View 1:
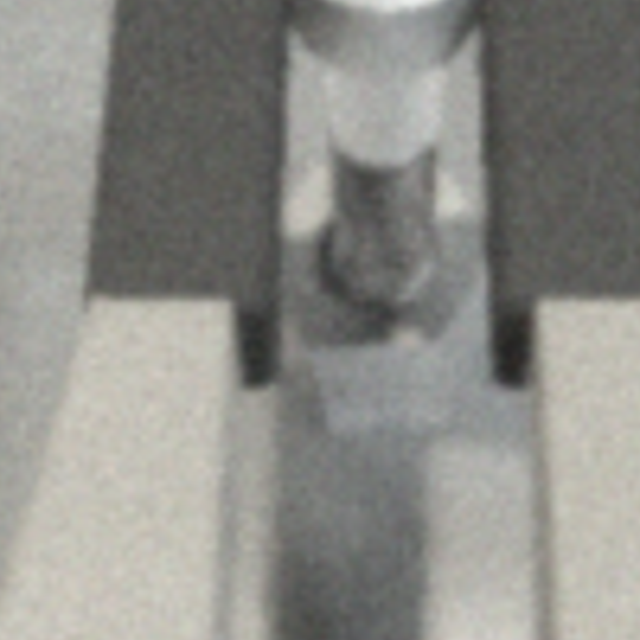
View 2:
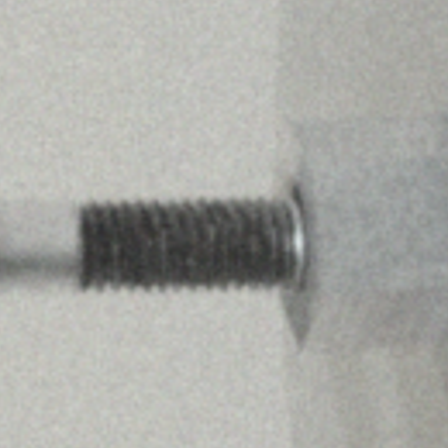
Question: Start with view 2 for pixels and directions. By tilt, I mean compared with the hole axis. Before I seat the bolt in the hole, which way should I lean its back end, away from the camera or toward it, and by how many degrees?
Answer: Away from the camera, by 5 degrees.
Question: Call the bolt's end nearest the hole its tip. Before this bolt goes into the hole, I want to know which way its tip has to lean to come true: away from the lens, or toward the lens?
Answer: Toward the lens
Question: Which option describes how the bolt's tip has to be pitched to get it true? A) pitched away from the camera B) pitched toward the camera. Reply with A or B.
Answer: B
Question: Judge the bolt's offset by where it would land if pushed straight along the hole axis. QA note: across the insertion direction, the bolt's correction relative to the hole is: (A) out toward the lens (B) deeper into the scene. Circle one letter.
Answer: B
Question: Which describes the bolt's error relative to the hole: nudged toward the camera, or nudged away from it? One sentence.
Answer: It's nudged toward the camera.
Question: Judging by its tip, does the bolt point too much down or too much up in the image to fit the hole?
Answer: down
